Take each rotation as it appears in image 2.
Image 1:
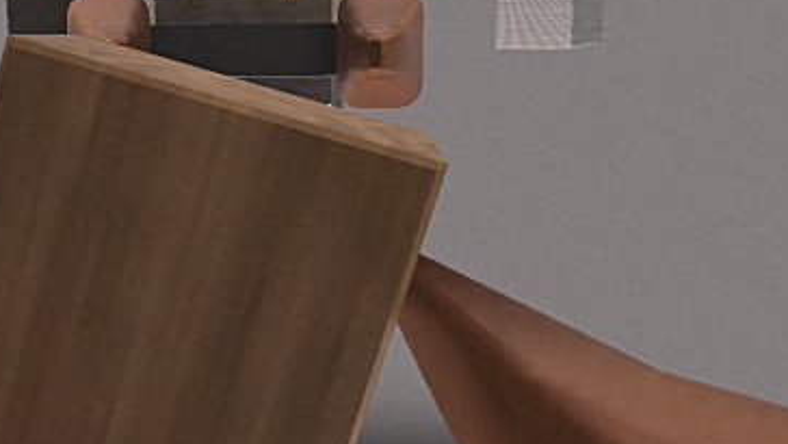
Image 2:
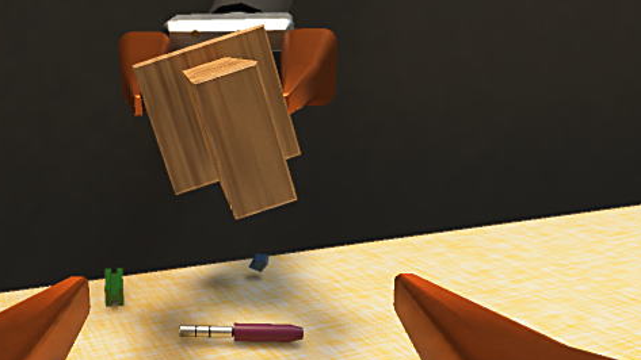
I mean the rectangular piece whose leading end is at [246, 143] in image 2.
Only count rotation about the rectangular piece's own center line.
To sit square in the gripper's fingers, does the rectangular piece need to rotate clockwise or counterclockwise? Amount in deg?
clockwise, 16°
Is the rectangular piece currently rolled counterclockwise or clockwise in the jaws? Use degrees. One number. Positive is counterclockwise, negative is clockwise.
16
